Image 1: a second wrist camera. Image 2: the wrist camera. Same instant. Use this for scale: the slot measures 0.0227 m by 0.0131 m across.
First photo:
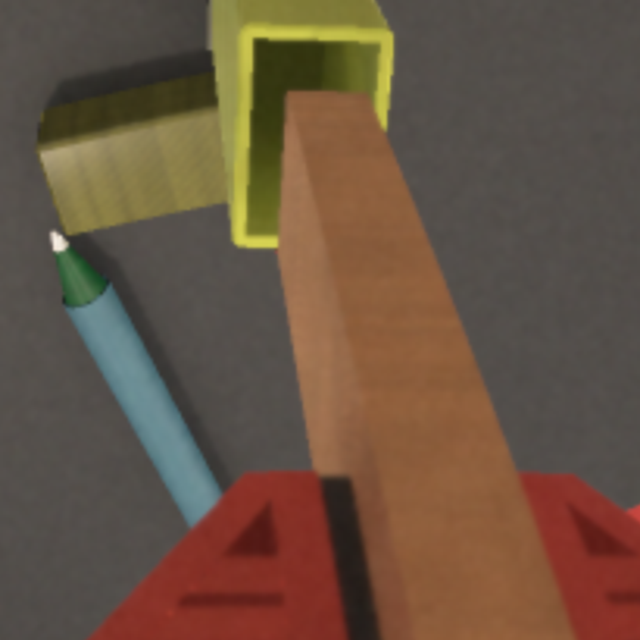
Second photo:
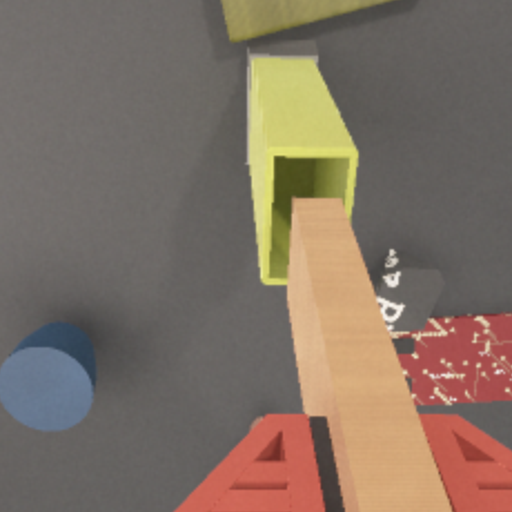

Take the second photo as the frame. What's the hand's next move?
It's lined up and straight, so guide it straight in.
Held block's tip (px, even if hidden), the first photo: (321, 172)
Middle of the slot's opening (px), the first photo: (311, 141)
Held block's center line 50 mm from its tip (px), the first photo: (398, 471)
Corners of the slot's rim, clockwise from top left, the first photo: (253, 38), (381, 42), (363, 239), (245, 237)
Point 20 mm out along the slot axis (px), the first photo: (332, 222)
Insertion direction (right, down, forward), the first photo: [-0.03, -0.62, 0.78]
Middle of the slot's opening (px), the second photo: (307, 221)
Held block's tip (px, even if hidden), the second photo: (312, 247)
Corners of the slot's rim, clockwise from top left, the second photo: (274, 156), (350, 157), (336, 279), (268, 278)
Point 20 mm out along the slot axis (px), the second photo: (318, 268)
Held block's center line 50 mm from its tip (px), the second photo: (353, 421)
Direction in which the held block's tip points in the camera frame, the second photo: [-0.02, -0.62, 0.78]
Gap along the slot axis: 9.9 mm
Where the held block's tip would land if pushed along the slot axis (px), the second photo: (307, 224)
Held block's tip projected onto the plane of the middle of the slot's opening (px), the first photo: (311, 135)
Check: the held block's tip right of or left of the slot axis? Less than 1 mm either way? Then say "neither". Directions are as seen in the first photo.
neither
